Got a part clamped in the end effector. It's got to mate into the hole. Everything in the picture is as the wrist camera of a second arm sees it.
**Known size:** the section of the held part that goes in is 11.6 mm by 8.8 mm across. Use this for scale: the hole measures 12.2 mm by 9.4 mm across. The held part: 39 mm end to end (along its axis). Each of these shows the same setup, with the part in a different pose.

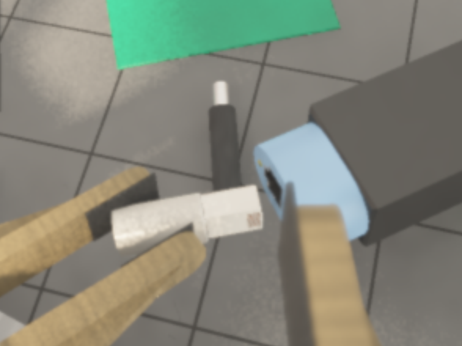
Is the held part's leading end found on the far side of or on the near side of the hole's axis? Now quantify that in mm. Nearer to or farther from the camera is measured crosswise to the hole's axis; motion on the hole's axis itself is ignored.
Near side, 5.2 mm

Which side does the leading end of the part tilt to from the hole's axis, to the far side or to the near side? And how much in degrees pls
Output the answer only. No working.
Near side, 9°

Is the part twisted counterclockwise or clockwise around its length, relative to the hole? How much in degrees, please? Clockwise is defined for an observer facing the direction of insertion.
Counterclockwise, 3°
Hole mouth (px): [274, 188]
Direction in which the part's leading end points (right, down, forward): [0.98, -0.19, -0.03]

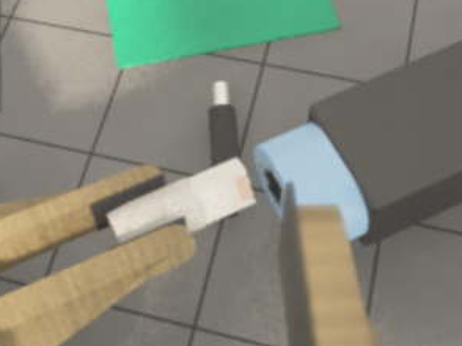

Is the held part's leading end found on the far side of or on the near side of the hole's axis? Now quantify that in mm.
Far side, 2.2 mm

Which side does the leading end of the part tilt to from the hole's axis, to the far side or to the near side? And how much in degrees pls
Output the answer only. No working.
0°

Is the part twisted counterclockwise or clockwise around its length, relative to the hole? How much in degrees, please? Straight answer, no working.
Counterclockwise, 34°
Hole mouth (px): [274, 188]
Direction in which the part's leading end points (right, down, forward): [0.91, -0.37, 0.17]

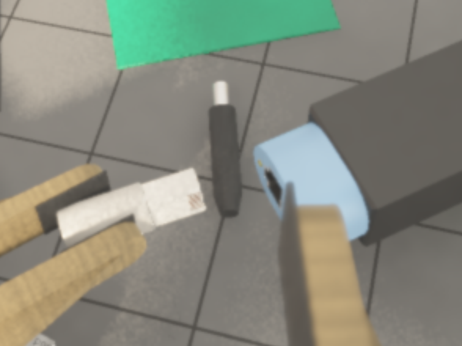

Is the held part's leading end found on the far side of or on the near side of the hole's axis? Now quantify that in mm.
Far side, 3.0 mm

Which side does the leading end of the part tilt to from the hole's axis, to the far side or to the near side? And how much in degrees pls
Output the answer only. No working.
Near side, 6°

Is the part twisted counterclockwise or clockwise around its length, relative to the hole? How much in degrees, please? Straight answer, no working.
Counterclockwise, 9°
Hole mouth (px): [274, 188]
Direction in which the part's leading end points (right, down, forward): [0.95, -0.30, 0.05]
